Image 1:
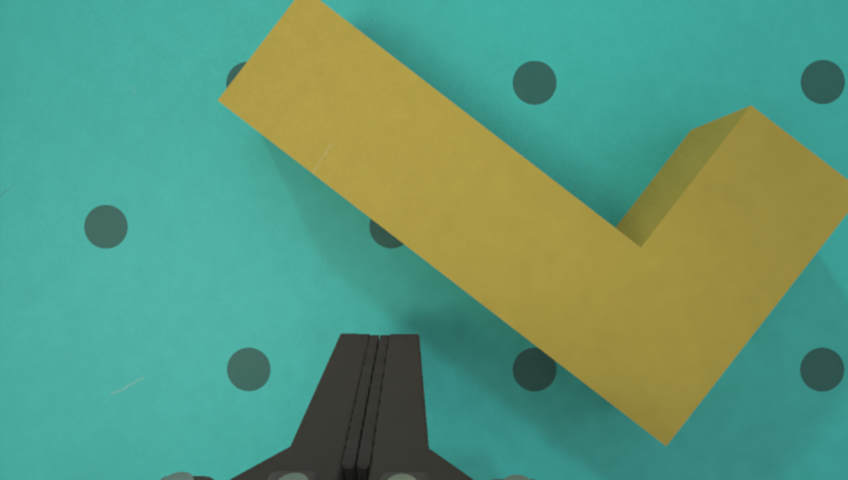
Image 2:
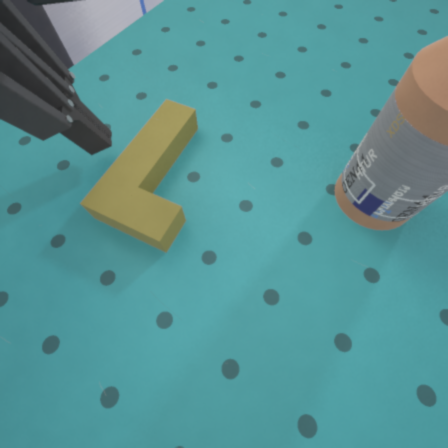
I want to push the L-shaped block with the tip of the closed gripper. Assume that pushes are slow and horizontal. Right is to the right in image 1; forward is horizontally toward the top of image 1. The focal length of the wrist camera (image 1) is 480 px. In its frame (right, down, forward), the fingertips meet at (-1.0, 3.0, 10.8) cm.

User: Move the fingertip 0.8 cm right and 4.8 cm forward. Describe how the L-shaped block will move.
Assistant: It slides, and turns clockwise by about 25° (seen from above).

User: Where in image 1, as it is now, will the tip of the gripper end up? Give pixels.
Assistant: (415, 161)

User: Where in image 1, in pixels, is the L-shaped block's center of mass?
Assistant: (536, 219)

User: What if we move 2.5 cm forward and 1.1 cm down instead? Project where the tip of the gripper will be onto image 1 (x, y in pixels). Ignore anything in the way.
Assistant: (385, 260)

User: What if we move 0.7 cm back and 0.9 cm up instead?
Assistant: (376, 420)

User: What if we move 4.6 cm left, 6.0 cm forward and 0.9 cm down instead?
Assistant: (195, 116)
